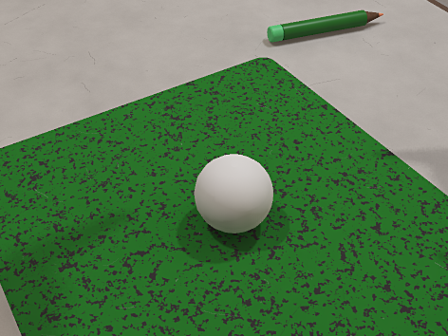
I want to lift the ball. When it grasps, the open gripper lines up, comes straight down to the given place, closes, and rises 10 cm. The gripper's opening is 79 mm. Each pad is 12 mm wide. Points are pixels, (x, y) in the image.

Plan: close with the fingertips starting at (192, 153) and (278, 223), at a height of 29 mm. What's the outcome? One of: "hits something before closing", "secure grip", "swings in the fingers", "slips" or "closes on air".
secure grip
